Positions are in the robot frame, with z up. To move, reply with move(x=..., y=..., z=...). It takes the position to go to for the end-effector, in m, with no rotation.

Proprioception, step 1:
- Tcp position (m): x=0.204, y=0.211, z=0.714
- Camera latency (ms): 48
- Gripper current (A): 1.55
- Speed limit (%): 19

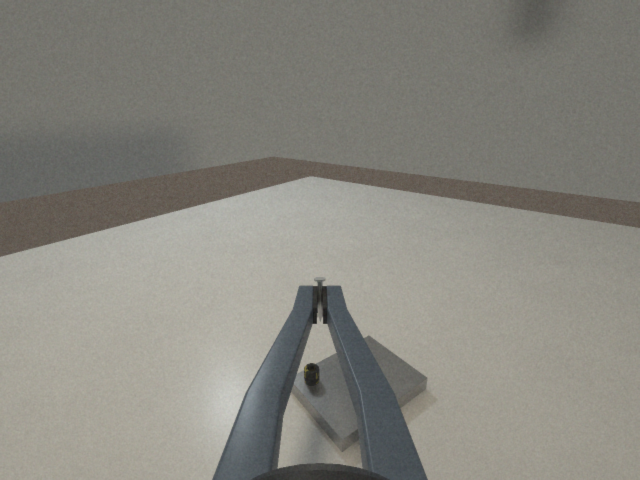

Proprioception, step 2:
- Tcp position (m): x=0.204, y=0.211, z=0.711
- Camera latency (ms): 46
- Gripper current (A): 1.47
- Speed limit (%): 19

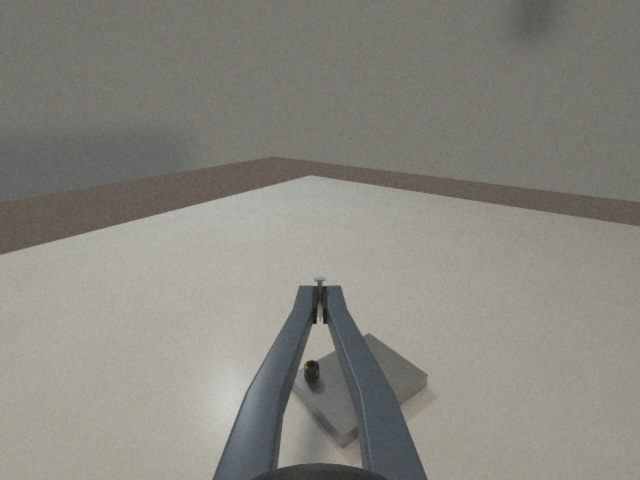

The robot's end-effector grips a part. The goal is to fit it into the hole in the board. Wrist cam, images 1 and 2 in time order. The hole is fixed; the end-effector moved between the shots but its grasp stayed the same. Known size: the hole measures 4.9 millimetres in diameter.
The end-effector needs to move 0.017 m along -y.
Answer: move(x=0.204, y=0.194, z=0.711)
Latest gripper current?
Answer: 1.47 A
